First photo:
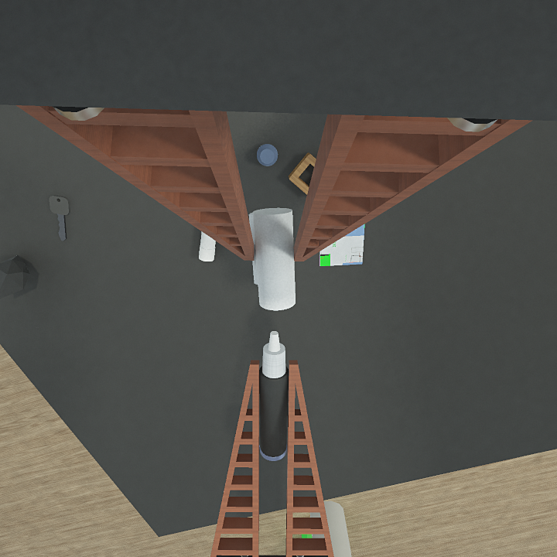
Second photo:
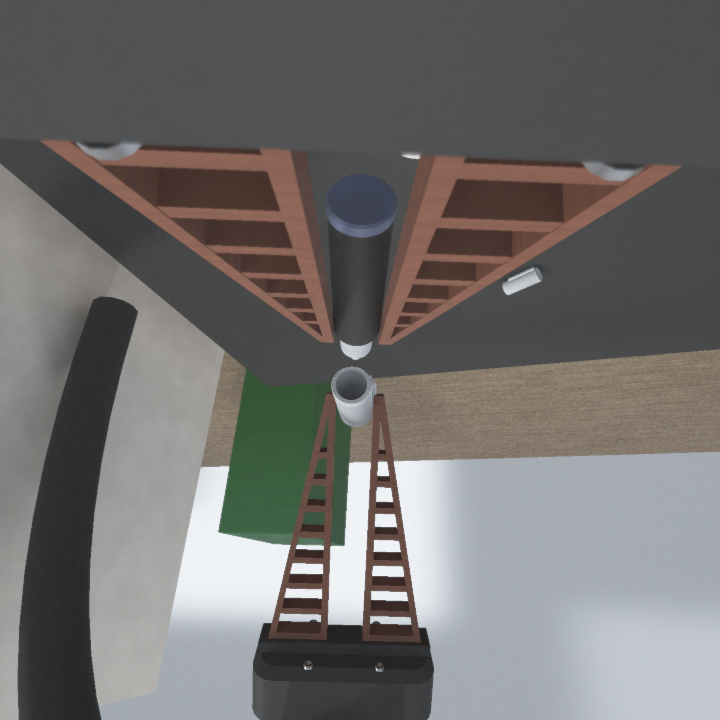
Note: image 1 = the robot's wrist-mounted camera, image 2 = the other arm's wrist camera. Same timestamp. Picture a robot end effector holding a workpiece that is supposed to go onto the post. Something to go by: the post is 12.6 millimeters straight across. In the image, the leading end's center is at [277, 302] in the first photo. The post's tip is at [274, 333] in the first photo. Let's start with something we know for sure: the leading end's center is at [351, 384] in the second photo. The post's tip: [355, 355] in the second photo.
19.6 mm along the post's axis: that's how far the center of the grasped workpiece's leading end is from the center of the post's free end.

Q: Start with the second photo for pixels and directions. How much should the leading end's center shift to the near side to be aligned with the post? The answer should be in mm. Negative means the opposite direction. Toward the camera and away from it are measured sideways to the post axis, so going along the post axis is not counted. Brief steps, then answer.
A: The second photo: leading end at [351, 384], post at [355, 355]
The first photo: leading end at [277, 302], post at [274, 333]
Let g be the gap along the axis, d the offset away from the second photo's camera, and s the offset to the right in the second photo
s ≈ -1.4 mm
In the second photo it looks 12.5 mm out along the axis: 0.43 g - 0.9 d - 0.01 s = 12.5
In the first photo it looks 14.0 mm out along the axis: 0.84 g + 0.54 d + 0.01 s = 14.0
Solving: g = 19.6 mm, d = -4.5 mm
Final answer: -4.5
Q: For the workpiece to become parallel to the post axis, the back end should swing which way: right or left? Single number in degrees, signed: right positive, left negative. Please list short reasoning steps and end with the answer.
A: Leading end at [351, 384]
30 mm back along its center line: [354, 403]
If it were straight, that would be at [350, 407]
The difference has a component of 3.8 px right
At about 2.07 px/mm, that's 3.8 / 2.07 = 1.8 mm
Its back end leans asin(1.8 / 30) = 3° that way, so its leading end points left
Final answer: -3
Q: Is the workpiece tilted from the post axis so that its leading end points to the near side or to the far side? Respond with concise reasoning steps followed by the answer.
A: Leading end at [351, 384]
30 mm back along its center line: [354, 403]
If it were straight, that would be at [350, 407]
The difference has a component of 3.9 px to the far side
At about 1.97 px/mm, that's 3.9 / 1.97 = 2.0 mm
Its back end leans asin(2.0 / 30) = 4° that way, so its leading end points to the near side
Final answer: near side
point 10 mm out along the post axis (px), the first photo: [274, 315]
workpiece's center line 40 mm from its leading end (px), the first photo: [272, 217]
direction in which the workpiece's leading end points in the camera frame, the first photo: [0.05, 0.94, 0.35]
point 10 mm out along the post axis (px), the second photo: [355, 365]
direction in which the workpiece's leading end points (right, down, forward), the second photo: [-0.04, -0.36, -0.93]
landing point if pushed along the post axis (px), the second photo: [351, 366]
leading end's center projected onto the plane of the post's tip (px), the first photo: [277, 338]
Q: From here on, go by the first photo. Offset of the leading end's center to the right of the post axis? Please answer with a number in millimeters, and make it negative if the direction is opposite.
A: 1.4
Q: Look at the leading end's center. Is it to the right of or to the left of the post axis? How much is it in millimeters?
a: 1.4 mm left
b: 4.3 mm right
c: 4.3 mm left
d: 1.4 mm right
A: d
